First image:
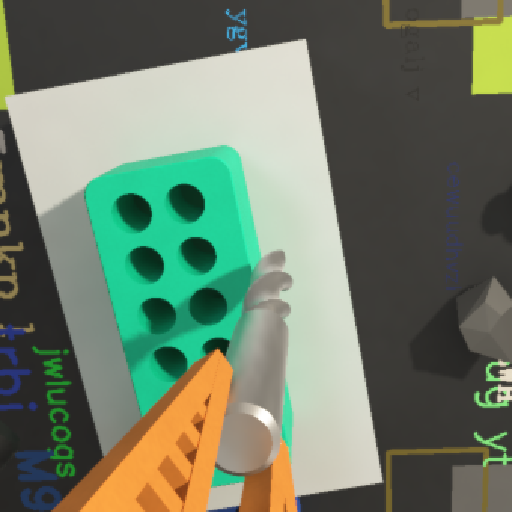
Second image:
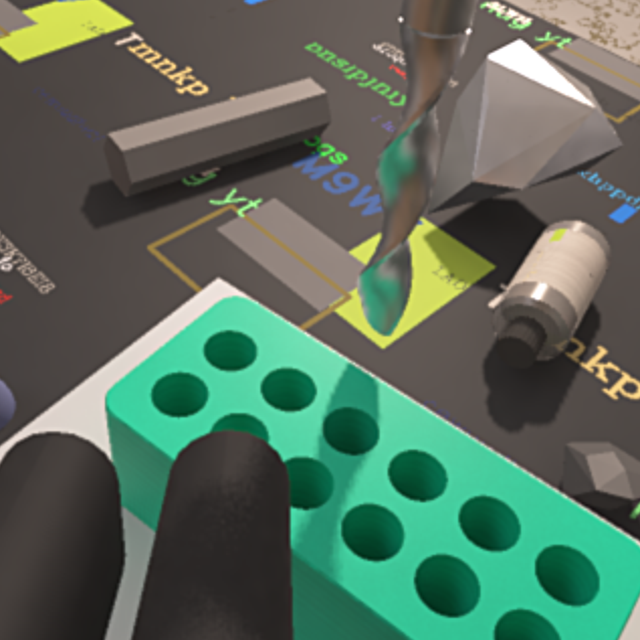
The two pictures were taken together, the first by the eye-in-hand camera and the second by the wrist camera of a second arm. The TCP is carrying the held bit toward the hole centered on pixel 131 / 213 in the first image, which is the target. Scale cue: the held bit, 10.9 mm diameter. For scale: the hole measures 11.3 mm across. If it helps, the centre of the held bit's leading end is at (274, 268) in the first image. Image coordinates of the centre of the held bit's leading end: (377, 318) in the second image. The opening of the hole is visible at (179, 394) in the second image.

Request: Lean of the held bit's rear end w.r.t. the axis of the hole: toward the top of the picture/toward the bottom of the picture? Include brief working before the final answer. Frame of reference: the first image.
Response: Leading end at (274, 268)
50 mm back along its center line: (265, 316)
If it were straight, that would be at (265, 325)
The difference has a component of 8.5 px toward the top of the picture
At about 4.45 px/mm, that's 8.5 / 4.45 = 1.9 mm
Its rear end leans asin(1.9 / 50) = 2° that way, so its leading end points toward the bottom of the picture
Answer: up
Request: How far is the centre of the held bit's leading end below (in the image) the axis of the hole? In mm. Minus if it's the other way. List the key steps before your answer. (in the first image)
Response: Leading end at (274, 268), hole at (131, 213)
Gap along the axis ≈ 7.5 mm
Pushed straight in, it lands at (275, 261)
Its miss has a component of 48.1 px toward the bottom of the picture
Scale that way ≈ 3.47 px/mm
Offset = 48.1 / 3.47 = 13.9 mm
Answer: 13.9
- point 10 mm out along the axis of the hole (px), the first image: (123, 220)
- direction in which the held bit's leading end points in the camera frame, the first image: [0.00, -0.23, 0.97]
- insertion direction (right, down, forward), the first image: [0.00, -0.27, 0.96]
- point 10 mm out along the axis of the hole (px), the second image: (179, 361)
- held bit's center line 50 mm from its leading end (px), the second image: (420, 100)
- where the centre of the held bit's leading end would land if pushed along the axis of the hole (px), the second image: (371, 342)
